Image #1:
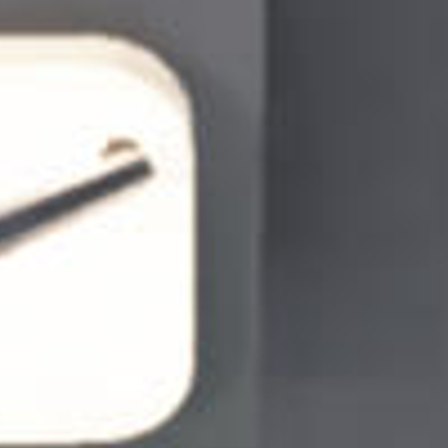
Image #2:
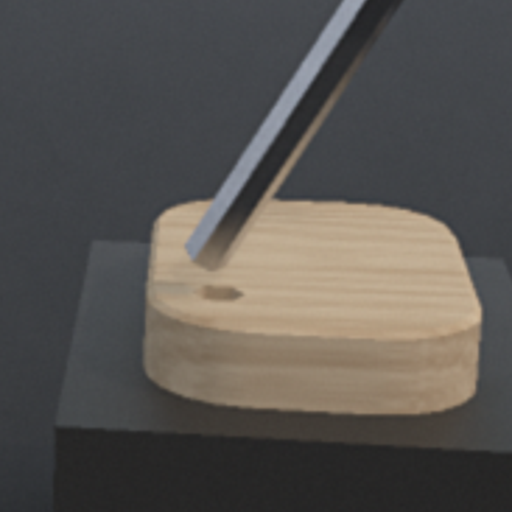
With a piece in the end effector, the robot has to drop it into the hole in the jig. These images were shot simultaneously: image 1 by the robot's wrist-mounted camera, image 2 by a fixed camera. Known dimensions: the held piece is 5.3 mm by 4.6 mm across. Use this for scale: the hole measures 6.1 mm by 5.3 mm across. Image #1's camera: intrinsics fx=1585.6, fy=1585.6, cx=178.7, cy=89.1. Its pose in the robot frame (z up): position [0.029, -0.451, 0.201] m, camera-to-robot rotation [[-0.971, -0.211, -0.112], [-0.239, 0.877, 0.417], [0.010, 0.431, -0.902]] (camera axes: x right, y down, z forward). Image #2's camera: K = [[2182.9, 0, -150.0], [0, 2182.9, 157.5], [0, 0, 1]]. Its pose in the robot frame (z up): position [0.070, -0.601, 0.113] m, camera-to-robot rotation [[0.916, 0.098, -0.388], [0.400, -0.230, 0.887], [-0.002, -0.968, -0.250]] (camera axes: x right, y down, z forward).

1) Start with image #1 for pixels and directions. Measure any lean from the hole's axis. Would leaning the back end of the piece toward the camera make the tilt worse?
Yes
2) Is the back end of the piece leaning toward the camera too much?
Yes
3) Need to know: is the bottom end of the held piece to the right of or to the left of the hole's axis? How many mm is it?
1.9 mm right
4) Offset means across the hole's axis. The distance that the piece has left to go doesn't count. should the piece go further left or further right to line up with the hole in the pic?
further left
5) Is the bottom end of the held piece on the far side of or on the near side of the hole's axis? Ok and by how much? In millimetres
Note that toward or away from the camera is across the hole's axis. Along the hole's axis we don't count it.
0.4 mm to the near side
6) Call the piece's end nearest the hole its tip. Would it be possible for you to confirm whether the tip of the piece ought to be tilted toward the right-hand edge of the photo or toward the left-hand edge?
It ought to be tilted toward the left-hand edge.
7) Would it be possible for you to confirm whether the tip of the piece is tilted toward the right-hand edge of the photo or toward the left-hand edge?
It is tilted toward the right-hand edge.
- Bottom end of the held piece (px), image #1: [138, 170]
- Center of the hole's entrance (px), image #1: [122, 156]
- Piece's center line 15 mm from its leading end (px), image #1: [73, 198]
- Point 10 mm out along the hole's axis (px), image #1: [120, 197]
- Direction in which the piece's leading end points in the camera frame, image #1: [0.44, -0.15, 0.88]
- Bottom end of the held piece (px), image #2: [203, 258]
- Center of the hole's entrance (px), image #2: [218, 293]
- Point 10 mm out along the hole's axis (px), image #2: [222, 209]
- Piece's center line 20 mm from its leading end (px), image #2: [291, 125]
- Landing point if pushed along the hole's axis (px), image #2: [201, 293]
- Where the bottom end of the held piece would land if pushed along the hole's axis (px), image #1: [138, 153]
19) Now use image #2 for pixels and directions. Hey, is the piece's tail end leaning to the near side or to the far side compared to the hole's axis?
Near side
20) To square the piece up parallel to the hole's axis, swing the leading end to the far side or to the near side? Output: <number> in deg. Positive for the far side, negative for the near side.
-16
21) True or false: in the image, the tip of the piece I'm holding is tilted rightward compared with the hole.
False
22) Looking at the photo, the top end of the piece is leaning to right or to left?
right
